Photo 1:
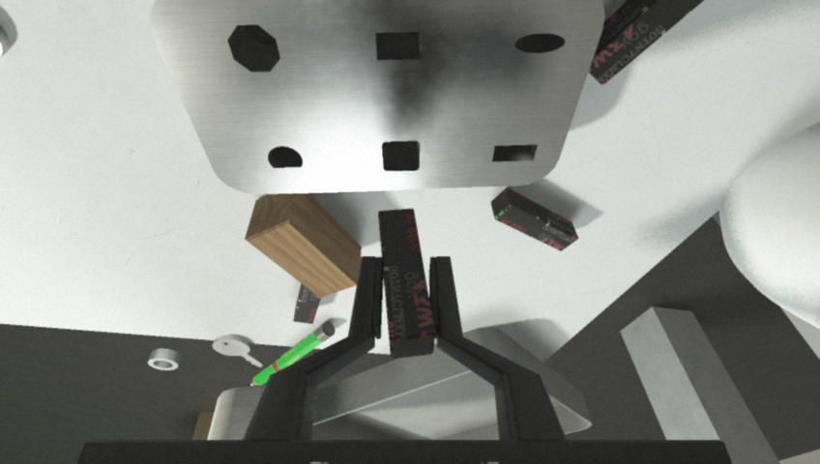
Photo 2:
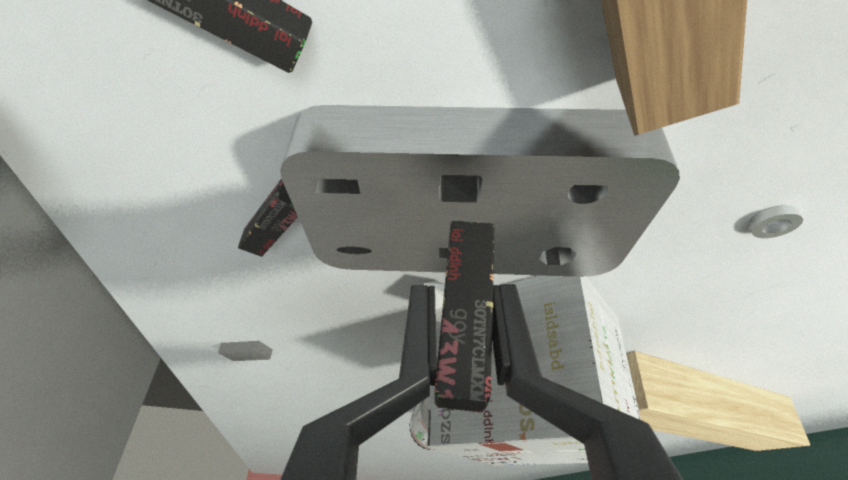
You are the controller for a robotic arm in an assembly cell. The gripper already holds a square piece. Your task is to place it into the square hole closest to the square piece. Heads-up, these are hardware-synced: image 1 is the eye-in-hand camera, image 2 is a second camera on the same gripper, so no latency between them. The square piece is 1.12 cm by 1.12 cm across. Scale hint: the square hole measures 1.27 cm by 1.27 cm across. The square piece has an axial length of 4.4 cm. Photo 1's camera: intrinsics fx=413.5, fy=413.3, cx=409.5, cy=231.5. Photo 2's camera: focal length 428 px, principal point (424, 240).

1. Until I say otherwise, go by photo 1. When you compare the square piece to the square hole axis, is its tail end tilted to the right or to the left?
right
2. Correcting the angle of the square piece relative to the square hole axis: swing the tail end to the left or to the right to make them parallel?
left
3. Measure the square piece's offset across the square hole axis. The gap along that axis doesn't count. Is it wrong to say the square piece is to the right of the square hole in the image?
Yes
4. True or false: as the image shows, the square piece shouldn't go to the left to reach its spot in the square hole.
True
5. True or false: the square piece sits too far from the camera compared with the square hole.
True
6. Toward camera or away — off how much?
8.0 mm away from the camera.
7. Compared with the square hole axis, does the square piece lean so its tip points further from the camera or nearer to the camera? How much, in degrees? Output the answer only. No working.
0°
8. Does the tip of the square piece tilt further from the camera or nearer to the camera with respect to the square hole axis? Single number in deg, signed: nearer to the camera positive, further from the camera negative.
0
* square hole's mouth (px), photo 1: (401, 156)
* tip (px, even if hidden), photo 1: (396, 220)
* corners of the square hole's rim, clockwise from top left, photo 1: (381, 141), (420, 140), (419, 170), (383, 171)
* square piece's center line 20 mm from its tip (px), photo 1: (402, 270)
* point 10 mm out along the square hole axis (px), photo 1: (402, 176)
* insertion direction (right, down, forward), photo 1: [-0.05, -0.74, 0.67]
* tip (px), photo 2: (471, 232)
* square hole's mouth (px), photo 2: (460, 189)
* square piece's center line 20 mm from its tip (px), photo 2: (467, 301)
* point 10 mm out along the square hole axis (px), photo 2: (460, 215)
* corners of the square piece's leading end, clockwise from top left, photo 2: (453, 220), (491, 223), (487, 244), (452, 241)
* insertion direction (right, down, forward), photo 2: [0.04, -0.83, 0.56]
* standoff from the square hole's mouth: 21.8 mm
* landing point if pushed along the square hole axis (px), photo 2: (469, 171)
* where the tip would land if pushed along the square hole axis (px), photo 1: (394, 175)
